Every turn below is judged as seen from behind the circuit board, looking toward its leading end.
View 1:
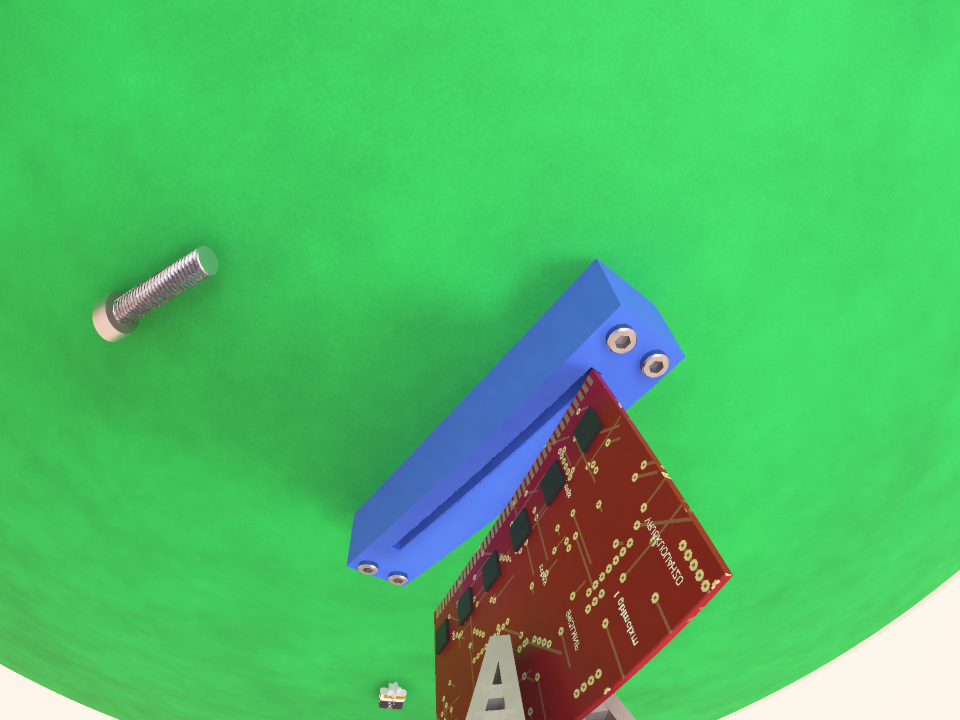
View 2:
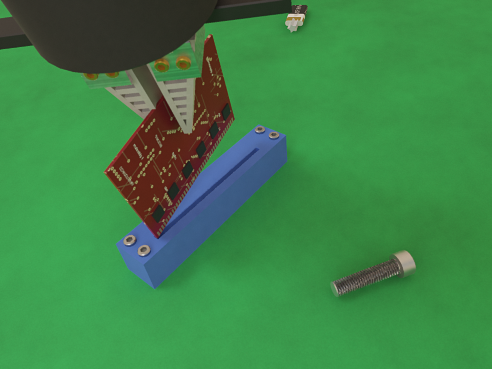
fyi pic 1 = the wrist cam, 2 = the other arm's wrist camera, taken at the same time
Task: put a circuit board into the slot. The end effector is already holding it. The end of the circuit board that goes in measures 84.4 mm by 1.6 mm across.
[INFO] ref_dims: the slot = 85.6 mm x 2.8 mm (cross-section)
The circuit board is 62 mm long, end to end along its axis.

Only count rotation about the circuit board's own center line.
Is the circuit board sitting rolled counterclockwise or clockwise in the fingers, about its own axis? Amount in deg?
27 deg clockwise
